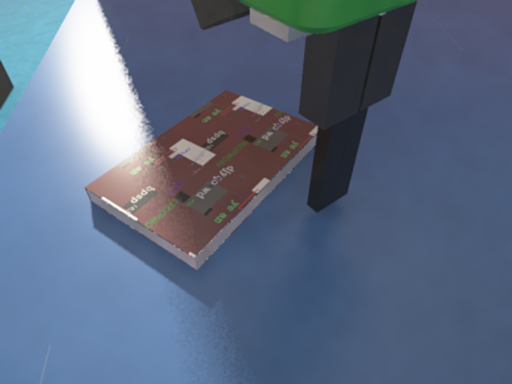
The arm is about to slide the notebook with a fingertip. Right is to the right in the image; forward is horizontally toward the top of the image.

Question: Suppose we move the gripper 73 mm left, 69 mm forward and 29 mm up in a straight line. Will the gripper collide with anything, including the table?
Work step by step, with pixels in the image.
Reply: Path of the gripper's tip: (327, 199) to (218, 102)
Height above the table: 6 mm to 36 mm
Nothing is in the way.
Answer: No.
